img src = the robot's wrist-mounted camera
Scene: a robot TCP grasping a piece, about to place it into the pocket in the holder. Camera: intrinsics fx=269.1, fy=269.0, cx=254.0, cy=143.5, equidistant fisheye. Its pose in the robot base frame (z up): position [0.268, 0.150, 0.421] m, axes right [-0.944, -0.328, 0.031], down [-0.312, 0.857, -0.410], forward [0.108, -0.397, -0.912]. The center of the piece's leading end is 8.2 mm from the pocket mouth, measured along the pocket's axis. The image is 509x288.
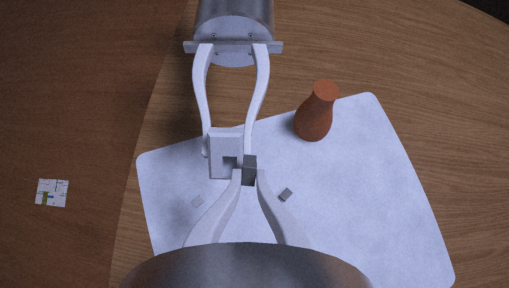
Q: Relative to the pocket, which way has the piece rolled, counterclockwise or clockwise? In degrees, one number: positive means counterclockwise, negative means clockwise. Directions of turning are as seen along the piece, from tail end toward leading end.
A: -5

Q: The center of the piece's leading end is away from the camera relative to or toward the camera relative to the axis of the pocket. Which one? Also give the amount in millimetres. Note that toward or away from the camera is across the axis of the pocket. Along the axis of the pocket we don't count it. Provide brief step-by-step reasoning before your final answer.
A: Leading end at [249, 163], pocket at [229, 166]
Gap along the axis ≈ 8.2 mm
Pushed straight in, it lands at [249, 159]
Its miss has a component of 9.2 px toward the camera
Scale that way ≈ 1.22 px/mm
Offset = 9.2 / 1.22 = 7.5 mm
Final answer: toward, 7.5 mm

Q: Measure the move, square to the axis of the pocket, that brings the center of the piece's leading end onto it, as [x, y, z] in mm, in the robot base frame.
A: [12.2, 8.9, -4.5]

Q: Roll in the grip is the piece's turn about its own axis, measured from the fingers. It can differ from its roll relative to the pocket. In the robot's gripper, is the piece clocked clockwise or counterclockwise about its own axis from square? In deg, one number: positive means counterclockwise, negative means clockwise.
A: -5

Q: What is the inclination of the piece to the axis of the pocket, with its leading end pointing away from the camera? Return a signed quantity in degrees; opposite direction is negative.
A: -1

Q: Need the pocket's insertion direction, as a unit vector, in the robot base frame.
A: [0.22, -0.66, -0.72]

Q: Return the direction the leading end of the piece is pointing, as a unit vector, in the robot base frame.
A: [0.22, -0.68, -0.70]
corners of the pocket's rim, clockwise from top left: [222, 156], [237, 156], [237, 176], [222, 175]
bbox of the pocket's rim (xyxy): [222, 156, 237, 176]
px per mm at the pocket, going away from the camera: 1.2
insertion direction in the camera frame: [-0.01, -0.34, 0.94]
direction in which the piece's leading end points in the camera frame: [-0.01, -0.37, 0.93]
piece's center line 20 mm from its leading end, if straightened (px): [248, 176]
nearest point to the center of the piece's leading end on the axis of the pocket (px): [228, 171]
